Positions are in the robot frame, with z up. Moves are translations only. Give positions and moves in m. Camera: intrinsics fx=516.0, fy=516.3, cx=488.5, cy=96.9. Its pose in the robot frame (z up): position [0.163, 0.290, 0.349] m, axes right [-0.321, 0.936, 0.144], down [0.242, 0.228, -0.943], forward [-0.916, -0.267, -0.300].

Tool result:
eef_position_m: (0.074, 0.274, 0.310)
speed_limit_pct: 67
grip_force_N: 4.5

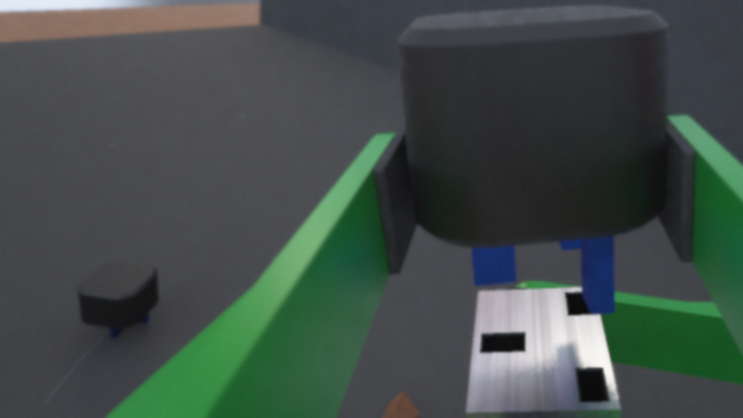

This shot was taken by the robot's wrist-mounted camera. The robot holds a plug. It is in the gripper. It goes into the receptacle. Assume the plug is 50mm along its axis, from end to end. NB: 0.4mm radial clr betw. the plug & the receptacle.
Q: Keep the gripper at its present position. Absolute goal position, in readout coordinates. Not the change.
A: (0.074, 0.274, 0.310)

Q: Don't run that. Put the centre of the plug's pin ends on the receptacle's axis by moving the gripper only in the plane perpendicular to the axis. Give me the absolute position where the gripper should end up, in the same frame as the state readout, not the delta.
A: (0.071, 0.273, 0.310)
